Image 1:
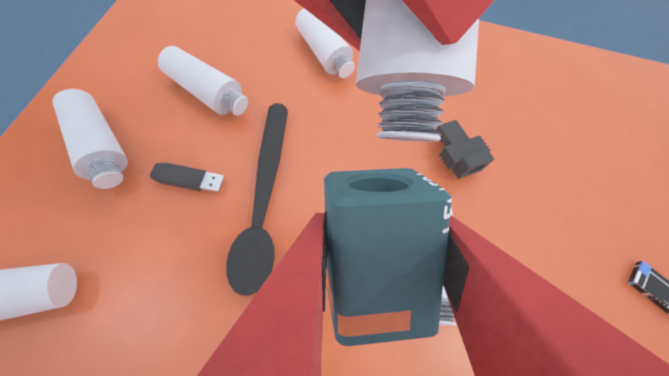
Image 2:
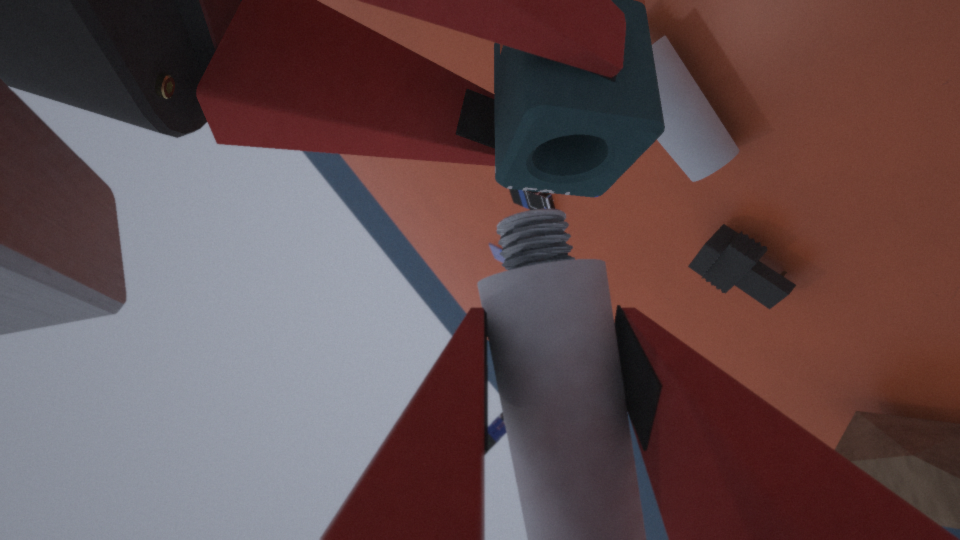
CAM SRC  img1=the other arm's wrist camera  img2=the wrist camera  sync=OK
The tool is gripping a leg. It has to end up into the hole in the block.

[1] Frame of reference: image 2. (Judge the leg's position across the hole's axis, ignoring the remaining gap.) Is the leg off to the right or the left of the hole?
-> It's off to the left.

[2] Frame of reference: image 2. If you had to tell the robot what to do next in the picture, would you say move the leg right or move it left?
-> I'd say move it right.

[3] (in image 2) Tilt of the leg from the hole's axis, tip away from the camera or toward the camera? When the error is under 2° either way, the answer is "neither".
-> toward

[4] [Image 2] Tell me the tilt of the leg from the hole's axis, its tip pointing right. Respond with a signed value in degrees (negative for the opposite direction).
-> -7

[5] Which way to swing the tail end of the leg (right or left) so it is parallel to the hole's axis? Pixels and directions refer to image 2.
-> left

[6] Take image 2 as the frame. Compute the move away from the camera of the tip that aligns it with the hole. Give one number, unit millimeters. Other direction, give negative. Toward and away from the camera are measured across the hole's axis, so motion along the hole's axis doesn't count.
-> -1.6

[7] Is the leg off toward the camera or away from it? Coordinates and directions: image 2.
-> away

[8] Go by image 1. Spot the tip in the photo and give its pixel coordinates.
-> (407, 139)

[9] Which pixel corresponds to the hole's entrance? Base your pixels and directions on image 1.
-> (378, 181)

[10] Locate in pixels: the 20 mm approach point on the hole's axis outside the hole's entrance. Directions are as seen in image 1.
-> (380, 108)

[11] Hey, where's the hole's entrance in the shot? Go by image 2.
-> (570, 161)

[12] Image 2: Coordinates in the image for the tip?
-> (530, 219)

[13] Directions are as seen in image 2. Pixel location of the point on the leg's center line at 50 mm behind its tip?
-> (571, 457)

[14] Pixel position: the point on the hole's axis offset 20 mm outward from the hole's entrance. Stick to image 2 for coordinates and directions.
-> (576, 244)

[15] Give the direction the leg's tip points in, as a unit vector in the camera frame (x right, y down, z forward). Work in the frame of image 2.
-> [-0.14, -0.97, 0.18]

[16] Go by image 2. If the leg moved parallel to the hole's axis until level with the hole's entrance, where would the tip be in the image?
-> (528, 169)

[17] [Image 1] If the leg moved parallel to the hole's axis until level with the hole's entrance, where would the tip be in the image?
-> (405, 188)
